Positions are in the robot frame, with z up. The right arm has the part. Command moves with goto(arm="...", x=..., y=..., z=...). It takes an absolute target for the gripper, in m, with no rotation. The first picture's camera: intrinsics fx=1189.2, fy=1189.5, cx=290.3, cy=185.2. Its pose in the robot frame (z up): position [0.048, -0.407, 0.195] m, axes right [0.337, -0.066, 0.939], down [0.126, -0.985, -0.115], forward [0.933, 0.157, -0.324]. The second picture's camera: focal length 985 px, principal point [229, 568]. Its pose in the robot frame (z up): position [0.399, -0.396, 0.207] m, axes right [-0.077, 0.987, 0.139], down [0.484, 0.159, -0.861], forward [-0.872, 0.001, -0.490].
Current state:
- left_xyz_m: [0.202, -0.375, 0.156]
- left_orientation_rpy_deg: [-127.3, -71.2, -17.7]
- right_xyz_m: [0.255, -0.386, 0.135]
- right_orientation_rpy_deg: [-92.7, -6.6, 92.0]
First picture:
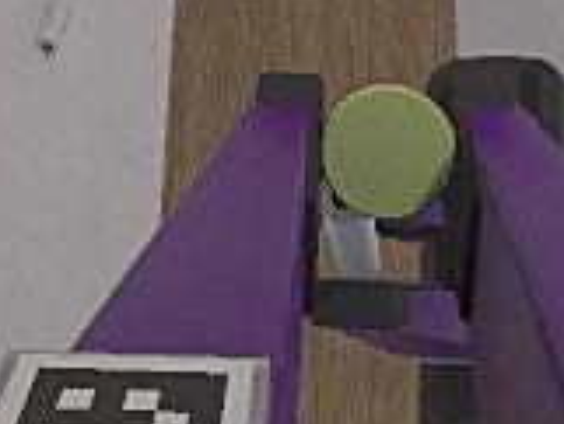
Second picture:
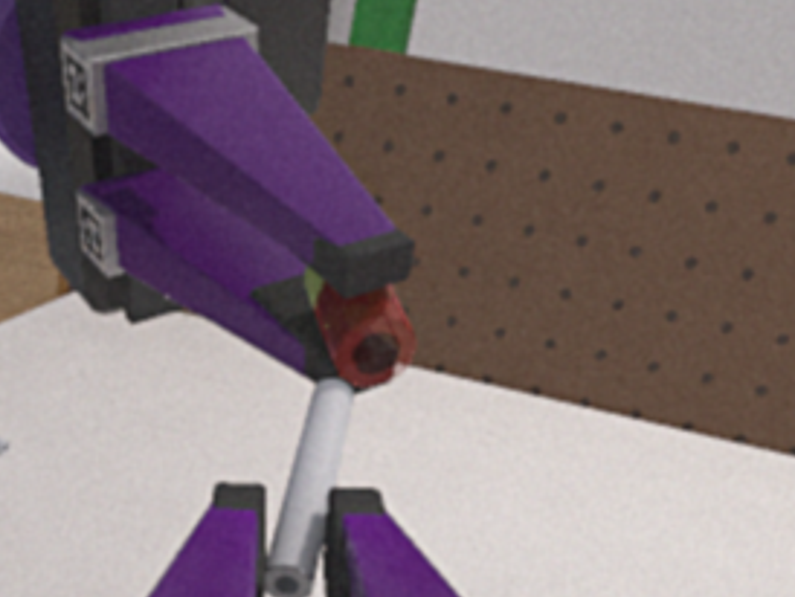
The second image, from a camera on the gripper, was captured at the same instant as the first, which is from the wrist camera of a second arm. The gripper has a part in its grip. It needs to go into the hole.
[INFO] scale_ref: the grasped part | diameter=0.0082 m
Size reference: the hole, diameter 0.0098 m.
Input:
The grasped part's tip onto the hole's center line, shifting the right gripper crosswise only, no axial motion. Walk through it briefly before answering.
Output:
Now at [0.255, -0.386, 0.135]
Move by [-0.001, 0.009, 0.006]
x: 0.255 - 0.001 = 0.254
y: -0.386 + 0.009 = -0.377
z: 0.135 + 0.006 = 0.141
=> goto(arm="right", x=0.254, y=-0.377, z=0.141)
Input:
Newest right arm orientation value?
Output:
[-92.7, -6.6, 92.0]
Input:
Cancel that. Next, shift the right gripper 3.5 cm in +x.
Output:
goto(arm="right", x=0.290, y=-0.386, z=0.135)
